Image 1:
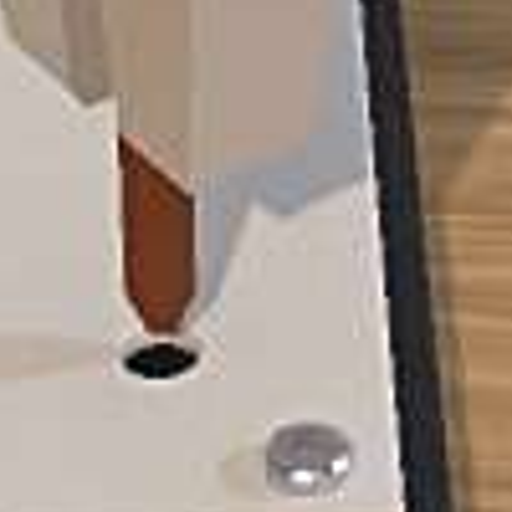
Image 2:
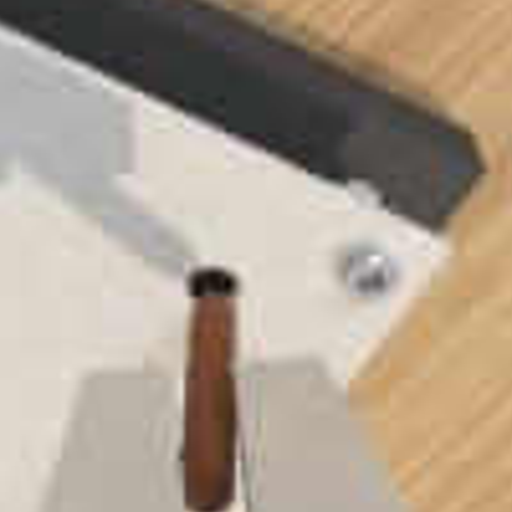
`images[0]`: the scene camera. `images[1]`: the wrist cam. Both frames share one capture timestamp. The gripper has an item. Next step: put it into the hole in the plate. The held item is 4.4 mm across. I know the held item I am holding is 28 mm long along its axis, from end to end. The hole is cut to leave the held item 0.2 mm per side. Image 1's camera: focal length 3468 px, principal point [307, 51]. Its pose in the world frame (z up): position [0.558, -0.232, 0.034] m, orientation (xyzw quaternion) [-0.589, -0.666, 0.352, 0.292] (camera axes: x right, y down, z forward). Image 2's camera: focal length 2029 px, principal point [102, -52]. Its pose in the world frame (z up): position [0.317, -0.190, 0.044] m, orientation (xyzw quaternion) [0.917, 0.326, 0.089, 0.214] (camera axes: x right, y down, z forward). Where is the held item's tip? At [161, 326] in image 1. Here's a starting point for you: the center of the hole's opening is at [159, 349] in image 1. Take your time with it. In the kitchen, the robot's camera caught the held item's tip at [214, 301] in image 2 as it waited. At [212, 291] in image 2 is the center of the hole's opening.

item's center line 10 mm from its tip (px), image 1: [156, 186]
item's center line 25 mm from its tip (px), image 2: [207, 473]
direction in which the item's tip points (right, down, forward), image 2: [0.07, -0.38, 0.92]
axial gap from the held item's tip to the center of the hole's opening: 1.8 mm
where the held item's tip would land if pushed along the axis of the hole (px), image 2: [212, 289]
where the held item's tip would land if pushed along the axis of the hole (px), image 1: [162, 348]

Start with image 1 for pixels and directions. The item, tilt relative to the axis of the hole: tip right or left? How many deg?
left, 1°

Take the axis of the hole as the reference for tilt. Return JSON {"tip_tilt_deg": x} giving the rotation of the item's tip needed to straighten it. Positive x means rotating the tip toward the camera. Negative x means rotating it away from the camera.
{"tip_tilt_deg": -7}

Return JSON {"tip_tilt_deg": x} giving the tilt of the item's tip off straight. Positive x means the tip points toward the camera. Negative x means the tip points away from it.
{"tip_tilt_deg": 7}
